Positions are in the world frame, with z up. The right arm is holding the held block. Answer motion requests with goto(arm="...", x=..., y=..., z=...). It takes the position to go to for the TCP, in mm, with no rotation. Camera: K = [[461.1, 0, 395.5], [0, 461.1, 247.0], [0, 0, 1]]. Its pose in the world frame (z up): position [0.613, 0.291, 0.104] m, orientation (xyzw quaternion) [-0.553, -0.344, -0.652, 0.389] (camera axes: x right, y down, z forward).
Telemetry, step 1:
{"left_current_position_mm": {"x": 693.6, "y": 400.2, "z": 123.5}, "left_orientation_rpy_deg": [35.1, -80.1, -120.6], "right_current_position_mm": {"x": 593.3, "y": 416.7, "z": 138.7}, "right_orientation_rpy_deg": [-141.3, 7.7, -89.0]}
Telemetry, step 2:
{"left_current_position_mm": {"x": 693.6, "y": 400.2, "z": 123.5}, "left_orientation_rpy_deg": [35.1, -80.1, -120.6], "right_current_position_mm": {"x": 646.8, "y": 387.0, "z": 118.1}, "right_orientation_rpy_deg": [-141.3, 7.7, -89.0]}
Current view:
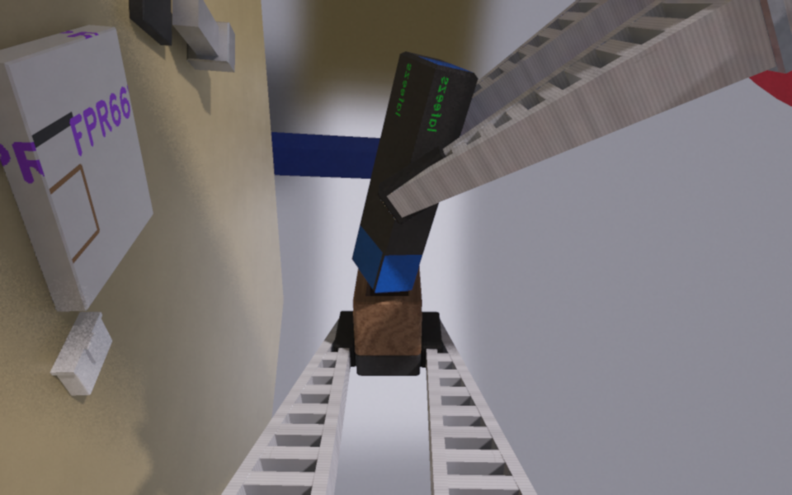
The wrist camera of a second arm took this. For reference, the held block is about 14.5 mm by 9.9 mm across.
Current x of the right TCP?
646.8 mm
